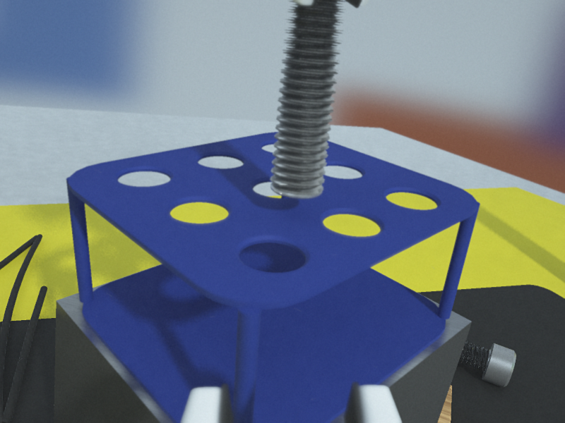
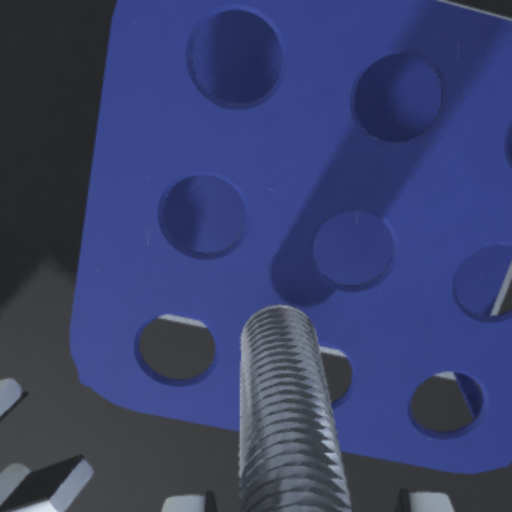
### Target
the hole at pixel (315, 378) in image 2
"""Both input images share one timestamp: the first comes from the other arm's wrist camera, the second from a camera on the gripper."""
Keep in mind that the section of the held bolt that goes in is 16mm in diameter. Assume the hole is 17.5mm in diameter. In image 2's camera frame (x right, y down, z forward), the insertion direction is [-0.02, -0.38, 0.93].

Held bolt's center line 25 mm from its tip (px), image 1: (305, 105)
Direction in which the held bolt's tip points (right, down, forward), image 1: [-0.09, 0.92, 0.37]
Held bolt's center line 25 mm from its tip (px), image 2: (285, 402)
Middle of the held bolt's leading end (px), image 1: (296, 190)
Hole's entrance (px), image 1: (352, 221)
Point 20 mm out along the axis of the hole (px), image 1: (361, 158)
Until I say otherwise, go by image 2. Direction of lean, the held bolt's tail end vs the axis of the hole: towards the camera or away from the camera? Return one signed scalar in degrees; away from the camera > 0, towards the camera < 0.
-0.7
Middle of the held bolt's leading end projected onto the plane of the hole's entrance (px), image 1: (293, 215)
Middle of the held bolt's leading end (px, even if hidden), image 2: (278, 336)
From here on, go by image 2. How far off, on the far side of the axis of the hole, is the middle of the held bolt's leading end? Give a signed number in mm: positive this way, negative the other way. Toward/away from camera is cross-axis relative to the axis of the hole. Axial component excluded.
-16
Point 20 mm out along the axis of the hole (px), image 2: (320, 431)
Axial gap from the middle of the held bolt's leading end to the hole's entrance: 8 mm
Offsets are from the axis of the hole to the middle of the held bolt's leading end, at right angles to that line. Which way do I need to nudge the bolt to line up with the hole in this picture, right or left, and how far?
Right, 8 mm
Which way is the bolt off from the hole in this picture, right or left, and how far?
Left, 8 mm
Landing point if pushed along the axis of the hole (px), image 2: (278, 318)
